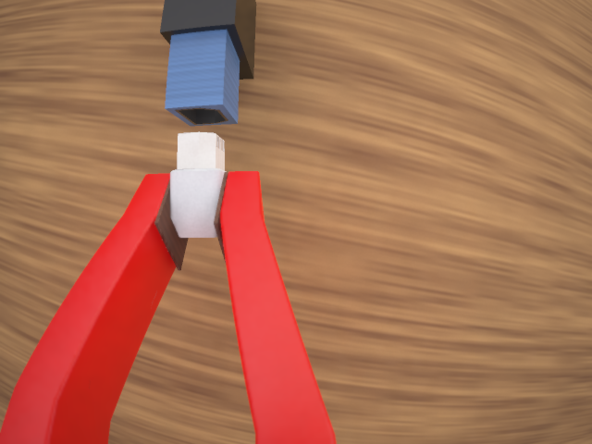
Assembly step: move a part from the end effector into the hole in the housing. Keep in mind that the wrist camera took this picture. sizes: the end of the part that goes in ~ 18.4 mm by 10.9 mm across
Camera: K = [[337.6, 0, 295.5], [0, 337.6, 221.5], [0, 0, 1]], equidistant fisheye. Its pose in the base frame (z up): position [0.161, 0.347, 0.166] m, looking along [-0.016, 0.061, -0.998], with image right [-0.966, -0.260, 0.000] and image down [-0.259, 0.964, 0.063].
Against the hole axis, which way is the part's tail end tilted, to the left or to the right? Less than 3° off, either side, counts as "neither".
neither

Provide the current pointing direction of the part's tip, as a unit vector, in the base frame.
[0.27, -0.96, -0.01]

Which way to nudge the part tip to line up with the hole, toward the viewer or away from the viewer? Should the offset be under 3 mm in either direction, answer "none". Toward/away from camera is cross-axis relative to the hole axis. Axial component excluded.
none

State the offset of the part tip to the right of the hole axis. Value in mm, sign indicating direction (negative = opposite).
0.0

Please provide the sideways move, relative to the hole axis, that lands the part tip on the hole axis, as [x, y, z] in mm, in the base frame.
[0.0, 0.0, 0.1]

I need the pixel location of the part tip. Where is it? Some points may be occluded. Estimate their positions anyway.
(203, 137)

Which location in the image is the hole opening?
(204, 116)

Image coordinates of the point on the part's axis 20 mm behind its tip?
(203, 201)

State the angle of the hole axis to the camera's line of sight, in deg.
76

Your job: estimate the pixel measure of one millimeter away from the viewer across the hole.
0.8

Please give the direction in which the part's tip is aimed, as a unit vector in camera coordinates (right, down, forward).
[-0.01, -1.00, -0.06]

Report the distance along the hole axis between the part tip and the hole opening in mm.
6.9 mm
